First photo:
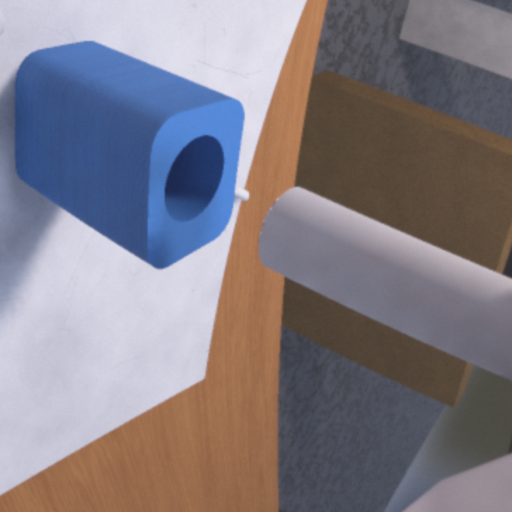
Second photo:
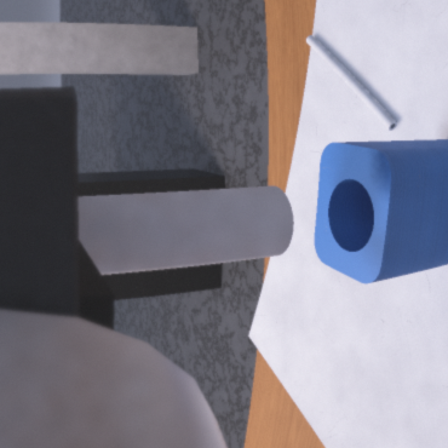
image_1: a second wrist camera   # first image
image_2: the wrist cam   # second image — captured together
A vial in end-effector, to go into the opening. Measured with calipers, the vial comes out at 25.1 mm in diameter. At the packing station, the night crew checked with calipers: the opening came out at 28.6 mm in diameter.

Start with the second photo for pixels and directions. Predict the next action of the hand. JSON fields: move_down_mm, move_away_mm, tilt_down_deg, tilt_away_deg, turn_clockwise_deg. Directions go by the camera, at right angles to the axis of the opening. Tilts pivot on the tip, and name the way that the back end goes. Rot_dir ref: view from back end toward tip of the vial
{"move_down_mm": 1.2, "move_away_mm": 0.8, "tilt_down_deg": 0, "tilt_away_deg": 0, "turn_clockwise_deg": 0}
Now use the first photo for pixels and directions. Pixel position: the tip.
(281, 226)
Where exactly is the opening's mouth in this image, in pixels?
(195, 179)
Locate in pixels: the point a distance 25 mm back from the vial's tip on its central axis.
(352, 259)
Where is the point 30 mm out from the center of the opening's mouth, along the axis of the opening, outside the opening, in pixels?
(266, 214)
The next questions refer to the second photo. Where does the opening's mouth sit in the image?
(350, 215)
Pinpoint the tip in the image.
(276, 220)
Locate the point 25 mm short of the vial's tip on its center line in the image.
(214, 226)
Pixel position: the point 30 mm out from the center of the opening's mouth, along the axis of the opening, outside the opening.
(289, 222)
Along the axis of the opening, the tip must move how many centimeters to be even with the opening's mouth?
3.62 cm
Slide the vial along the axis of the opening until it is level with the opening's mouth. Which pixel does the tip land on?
(351, 212)
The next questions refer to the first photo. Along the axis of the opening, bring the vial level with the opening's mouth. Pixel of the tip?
(194, 183)
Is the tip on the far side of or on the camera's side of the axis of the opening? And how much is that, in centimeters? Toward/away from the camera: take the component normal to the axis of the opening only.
far side, 0.04 cm
